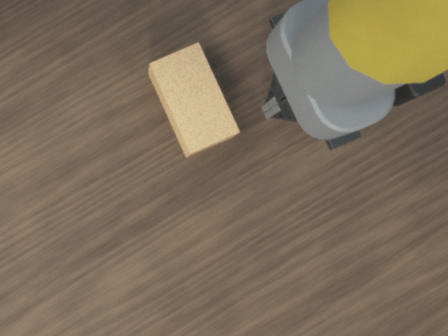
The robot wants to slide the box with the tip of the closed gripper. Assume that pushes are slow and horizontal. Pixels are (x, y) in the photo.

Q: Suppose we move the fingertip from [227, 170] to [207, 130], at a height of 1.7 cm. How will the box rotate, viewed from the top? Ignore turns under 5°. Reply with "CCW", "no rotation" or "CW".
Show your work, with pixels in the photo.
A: In the photo, it goes mostly up.
The center of mass is at [192, 101].
The push's line passes through the center of mass.
Pushing up, through the center of mass, slides it with almost no turn.
Answer: no rotation
